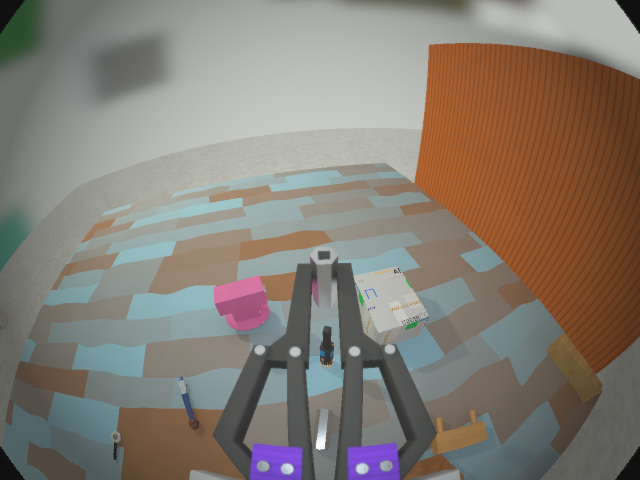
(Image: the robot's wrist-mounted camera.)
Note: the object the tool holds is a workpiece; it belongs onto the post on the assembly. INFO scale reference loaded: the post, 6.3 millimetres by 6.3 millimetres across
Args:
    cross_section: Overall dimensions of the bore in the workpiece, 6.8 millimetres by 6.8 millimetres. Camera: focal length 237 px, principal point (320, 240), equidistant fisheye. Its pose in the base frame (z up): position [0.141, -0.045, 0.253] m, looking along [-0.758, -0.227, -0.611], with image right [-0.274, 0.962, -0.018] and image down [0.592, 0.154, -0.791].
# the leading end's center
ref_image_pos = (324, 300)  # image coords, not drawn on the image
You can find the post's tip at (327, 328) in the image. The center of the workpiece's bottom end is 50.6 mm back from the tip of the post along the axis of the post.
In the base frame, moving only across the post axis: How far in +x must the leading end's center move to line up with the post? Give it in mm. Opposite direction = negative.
-8.1

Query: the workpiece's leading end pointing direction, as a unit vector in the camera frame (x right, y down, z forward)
[0.03, 0.76, 0.65]

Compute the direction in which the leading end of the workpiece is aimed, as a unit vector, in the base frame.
[-0.05, -0.01, -1.00]

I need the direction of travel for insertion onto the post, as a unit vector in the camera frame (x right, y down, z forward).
[0.02, 0.79, 0.61]

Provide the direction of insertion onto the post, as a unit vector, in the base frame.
[0.00, 0.00, -1.00]

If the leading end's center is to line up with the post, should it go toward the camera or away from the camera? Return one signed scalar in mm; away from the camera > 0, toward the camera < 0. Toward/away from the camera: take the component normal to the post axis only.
+8.0

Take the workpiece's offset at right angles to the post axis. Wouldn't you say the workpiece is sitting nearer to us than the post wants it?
Yes

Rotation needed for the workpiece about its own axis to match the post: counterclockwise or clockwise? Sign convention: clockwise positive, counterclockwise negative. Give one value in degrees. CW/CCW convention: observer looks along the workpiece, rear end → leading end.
+15

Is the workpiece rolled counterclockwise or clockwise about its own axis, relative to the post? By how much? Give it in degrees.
counterclockwise, 15°

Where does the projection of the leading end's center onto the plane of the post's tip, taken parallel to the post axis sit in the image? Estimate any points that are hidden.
(325, 336)

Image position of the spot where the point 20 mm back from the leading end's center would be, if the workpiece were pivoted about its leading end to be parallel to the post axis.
(324, 279)

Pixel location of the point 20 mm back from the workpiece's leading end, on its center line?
(324, 281)

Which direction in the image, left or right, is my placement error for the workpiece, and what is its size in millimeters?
Left, 1.7 mm

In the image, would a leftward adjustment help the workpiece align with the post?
No
